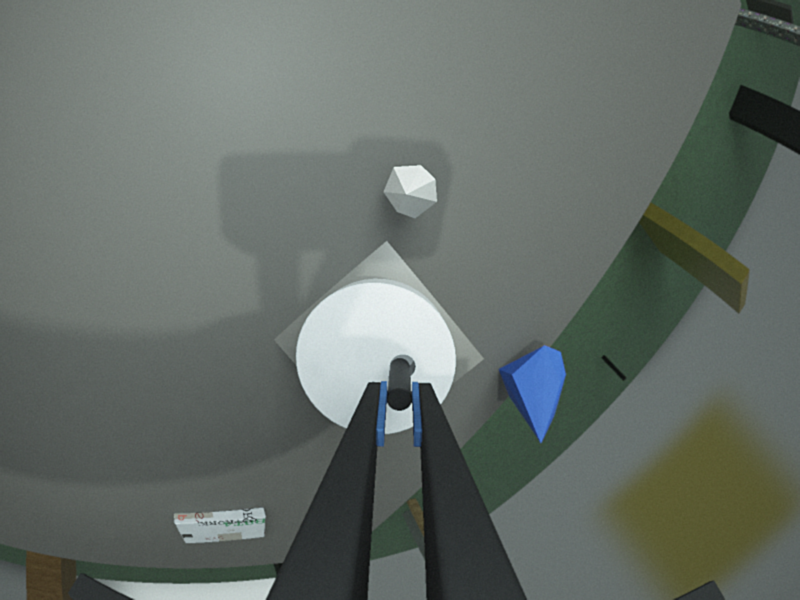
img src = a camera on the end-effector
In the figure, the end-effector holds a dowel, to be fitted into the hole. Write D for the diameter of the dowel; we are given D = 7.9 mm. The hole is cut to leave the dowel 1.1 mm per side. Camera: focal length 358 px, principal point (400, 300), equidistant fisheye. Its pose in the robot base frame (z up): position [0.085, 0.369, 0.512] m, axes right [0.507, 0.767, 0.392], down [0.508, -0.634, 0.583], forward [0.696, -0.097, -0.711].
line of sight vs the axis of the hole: 19°
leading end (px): (399, 367)
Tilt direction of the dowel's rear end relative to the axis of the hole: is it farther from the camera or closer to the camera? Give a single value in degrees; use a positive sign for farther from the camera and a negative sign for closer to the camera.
0
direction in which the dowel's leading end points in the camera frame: [0.00, -0.15, 0.99]
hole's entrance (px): (402, 366)
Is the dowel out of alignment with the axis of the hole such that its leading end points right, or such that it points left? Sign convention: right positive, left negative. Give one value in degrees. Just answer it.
0
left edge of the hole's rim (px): (389, 366)
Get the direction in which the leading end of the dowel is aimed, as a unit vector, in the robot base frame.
[0.62, 0.00, -0.79]
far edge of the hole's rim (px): (402, 378)
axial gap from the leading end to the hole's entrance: 0.1 mm
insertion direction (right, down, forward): [0.00, -0.15, 0.99]
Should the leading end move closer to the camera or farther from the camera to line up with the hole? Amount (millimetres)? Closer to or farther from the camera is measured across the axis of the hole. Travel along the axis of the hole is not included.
0.2 mm closer
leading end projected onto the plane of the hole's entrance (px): (399, 367)
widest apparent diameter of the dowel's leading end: 20 px
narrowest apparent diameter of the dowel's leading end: 19 px
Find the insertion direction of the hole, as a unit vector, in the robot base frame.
[0.62, 0.00, -0.79]
